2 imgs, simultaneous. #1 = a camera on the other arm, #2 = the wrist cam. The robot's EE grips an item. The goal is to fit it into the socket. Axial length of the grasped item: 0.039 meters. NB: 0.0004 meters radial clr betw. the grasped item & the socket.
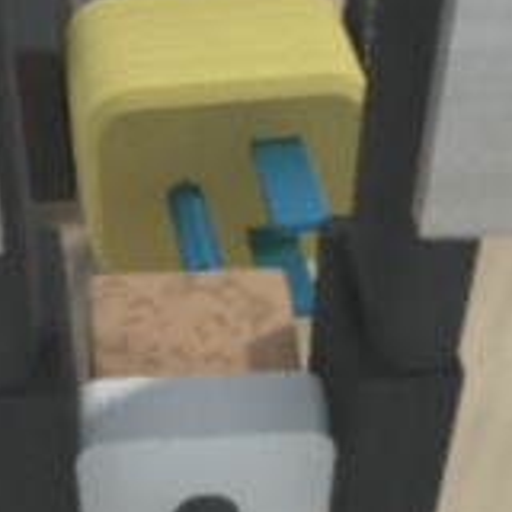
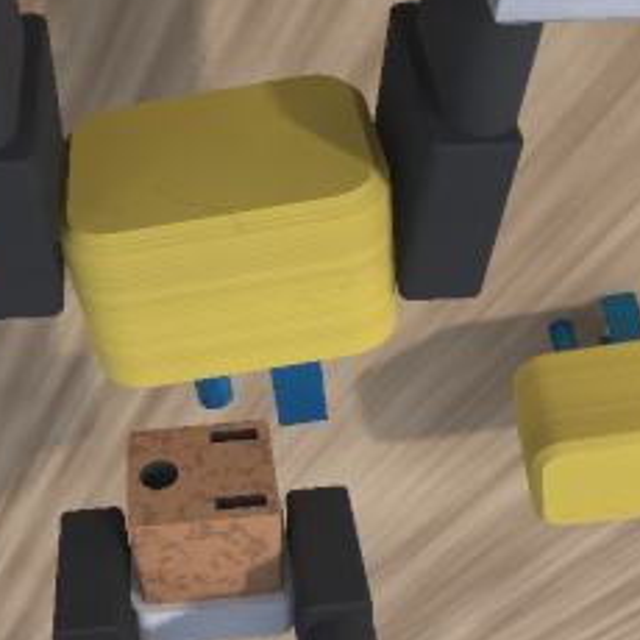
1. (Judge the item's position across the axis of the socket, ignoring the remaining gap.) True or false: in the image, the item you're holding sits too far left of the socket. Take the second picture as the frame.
False
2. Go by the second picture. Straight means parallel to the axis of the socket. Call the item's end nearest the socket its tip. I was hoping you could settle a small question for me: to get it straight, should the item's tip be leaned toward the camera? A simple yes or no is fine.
Yes
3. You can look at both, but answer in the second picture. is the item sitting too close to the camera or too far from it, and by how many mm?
too far from the camera, 1.8 mm
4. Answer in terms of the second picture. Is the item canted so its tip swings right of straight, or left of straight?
Right
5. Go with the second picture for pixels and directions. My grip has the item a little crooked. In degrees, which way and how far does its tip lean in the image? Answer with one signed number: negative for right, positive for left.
-5°
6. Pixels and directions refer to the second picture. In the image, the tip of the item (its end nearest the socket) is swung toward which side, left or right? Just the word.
right
